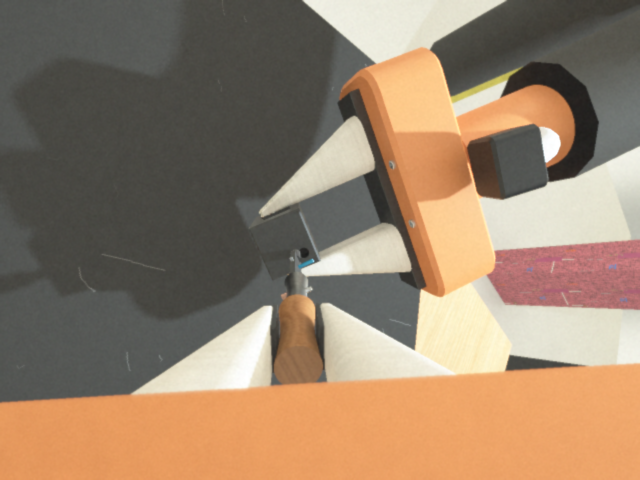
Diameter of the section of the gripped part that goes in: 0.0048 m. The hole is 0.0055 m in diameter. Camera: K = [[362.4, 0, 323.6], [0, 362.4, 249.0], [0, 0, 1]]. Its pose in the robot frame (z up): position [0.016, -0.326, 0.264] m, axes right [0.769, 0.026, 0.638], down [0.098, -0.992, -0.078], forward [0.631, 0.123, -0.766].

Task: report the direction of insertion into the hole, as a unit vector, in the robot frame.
[0.53, 0.34, -0.78]
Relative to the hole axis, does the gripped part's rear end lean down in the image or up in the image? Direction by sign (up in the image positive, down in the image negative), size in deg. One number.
-3
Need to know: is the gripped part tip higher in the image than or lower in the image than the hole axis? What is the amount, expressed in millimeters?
0.0 mm
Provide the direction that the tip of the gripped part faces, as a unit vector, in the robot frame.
[0.52, 0.39, -0.77]
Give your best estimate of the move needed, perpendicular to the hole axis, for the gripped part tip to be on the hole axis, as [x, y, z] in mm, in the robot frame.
[3.5, 0.3, 2.5]
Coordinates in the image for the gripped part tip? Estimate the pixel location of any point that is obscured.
(295, 253)
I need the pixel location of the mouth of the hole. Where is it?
(303, 253)
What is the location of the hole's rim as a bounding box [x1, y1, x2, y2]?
[298, 247, 309, 258]
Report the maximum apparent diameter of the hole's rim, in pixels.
10
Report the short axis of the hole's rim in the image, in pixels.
10
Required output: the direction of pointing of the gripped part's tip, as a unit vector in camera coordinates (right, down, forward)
[-0.08, -0.27, 0.96]
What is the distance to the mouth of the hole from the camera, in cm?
19.1 cm
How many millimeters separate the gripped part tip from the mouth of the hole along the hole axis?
Unclear when looking along the axis: about 0 to 7 mm. A side view would settle it.
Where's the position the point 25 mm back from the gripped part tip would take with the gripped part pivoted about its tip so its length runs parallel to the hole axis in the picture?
(296, 266)
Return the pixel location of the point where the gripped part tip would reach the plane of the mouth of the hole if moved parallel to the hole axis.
(295, 253)
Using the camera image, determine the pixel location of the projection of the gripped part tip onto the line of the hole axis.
(303, 253)
